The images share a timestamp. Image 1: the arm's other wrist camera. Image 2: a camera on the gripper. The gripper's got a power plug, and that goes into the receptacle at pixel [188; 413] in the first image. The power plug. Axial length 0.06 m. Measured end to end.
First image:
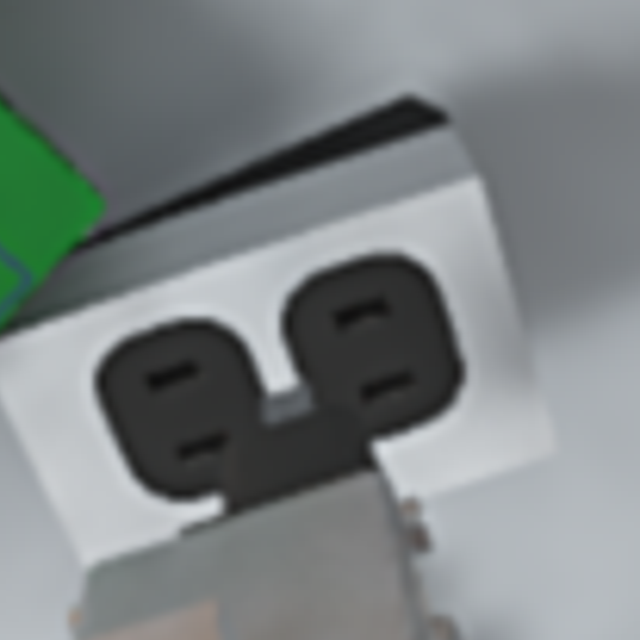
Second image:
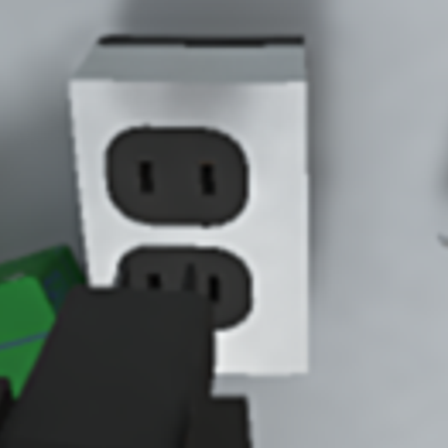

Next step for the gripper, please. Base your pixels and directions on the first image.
Move the power plug 15.5 mm left and 6.0 mm farther from the camera. Then slide it straight in.
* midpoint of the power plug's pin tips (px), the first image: (301, 431)
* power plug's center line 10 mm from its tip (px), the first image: (308, 469)
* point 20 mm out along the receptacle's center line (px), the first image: (190, 484)
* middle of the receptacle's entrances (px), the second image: (184, 289)
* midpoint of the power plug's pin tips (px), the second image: (159, 274)
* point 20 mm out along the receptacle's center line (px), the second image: (172, 343)
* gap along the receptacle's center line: 18.8 mm
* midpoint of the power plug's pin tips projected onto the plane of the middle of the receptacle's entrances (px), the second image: (171, 227)
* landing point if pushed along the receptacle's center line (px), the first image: (292, 367)
